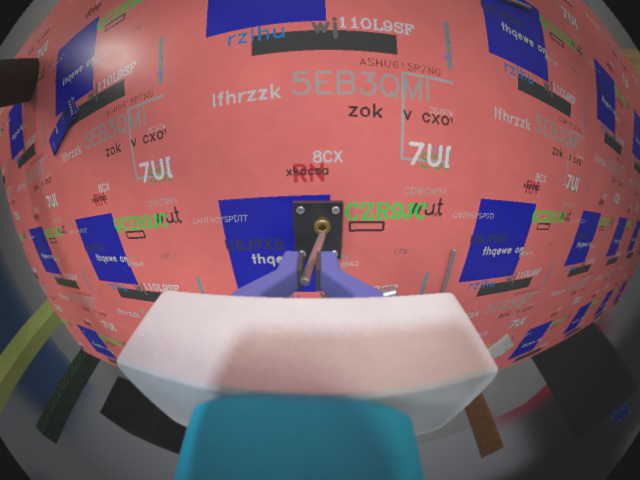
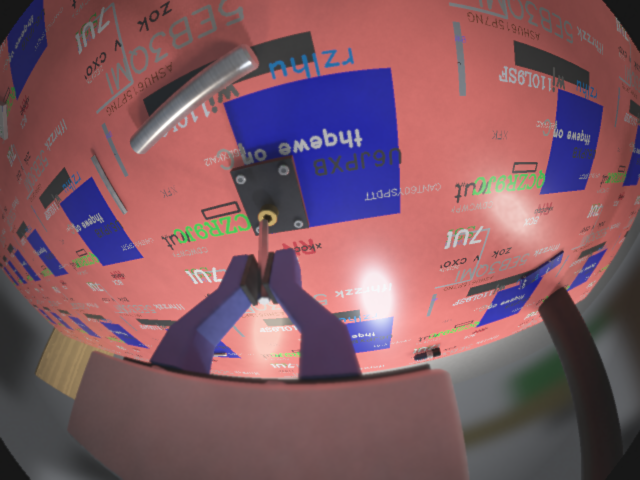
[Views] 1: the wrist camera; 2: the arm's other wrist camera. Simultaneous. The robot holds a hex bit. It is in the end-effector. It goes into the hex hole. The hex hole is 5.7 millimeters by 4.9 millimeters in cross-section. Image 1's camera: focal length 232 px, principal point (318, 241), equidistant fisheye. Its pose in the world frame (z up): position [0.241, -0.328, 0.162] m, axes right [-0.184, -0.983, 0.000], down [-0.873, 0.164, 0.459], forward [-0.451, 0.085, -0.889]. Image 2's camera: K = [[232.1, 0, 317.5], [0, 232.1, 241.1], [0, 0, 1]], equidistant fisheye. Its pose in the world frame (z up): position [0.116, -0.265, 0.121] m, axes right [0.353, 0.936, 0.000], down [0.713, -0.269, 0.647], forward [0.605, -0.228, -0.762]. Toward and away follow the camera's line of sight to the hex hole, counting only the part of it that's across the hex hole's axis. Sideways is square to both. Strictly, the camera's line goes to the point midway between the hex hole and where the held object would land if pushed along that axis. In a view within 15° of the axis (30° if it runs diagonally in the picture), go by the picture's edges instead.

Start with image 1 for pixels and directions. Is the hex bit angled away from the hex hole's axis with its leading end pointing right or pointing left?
Right
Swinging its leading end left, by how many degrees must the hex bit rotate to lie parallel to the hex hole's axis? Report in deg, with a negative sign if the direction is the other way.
10
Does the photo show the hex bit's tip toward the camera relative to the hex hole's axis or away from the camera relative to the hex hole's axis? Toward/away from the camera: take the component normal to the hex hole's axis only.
Away
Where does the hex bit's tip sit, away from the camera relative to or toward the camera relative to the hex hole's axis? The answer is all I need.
Away
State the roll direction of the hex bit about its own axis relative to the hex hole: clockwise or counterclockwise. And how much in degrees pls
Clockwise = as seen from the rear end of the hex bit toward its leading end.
Hard to tell from this view: somewhere between 5° clockwise and 27° counterclockwise. I'd look again from closer, or from another side.
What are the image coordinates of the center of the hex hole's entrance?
(322, 228)
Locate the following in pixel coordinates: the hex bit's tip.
(322, 234)
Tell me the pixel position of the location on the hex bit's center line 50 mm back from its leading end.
(306, 277)
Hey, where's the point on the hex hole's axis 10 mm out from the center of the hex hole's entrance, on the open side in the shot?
(322, 234)
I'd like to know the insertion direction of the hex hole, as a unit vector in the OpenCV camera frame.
[0.00, -0.46, 0.89]
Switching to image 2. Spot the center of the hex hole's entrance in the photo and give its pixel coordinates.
(267, 218)
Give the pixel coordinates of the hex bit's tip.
(263, 222)
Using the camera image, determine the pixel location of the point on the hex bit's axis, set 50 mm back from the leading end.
(263, 293)
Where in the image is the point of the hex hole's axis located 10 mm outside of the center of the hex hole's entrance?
(264, 228)
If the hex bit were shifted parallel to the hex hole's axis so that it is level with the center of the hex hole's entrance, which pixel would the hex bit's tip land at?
(266, 215)
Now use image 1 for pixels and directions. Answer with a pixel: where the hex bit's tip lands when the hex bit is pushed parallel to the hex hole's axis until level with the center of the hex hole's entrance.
(322, 230)
